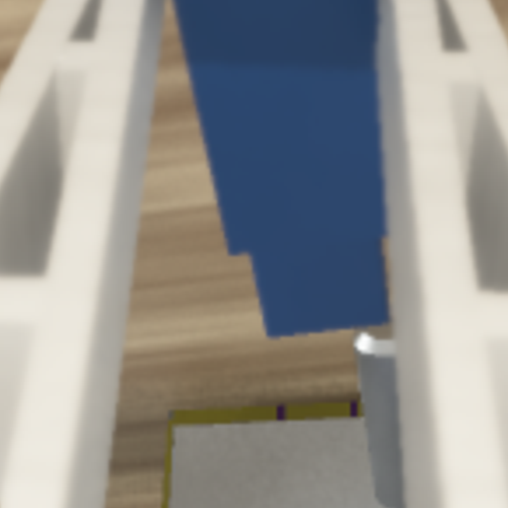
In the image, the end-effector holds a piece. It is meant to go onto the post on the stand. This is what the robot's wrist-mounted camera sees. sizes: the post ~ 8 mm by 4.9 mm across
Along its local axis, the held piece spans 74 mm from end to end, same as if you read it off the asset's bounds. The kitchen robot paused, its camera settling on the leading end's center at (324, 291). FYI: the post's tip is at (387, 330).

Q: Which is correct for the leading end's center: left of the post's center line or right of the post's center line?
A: Left

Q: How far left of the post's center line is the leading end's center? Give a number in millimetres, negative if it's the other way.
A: +6.0

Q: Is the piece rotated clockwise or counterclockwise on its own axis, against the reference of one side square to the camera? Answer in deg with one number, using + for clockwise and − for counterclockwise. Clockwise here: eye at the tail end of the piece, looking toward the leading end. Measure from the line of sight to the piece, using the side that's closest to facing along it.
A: +3

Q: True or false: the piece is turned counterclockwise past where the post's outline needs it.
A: True

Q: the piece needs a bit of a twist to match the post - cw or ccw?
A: cw

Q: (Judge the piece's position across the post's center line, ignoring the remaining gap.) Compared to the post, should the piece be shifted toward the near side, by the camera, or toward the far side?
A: Toward the far side, 6.3 mm.

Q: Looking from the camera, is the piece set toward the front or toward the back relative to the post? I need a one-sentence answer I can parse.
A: It is set toward the front.
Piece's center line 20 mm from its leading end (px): (305, 166)
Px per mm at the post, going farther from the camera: 8.0
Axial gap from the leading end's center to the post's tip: 18.3 mm
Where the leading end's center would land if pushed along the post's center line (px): (340, 388)
